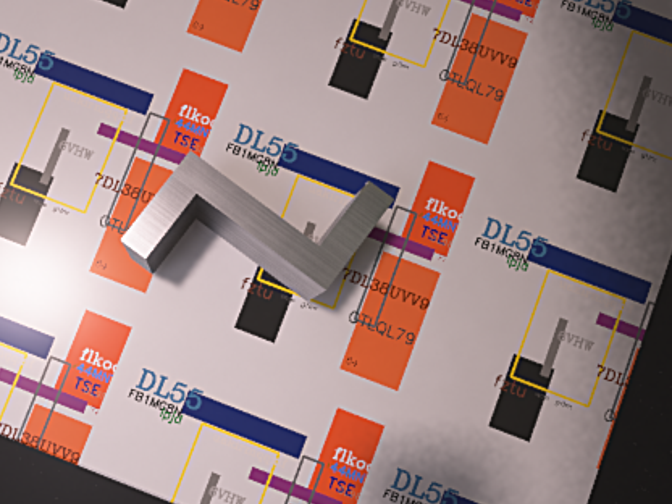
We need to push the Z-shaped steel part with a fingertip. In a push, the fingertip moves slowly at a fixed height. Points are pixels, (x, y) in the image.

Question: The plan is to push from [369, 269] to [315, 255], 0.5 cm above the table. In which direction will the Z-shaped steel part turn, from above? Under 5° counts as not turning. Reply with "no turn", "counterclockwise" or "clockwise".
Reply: no turn
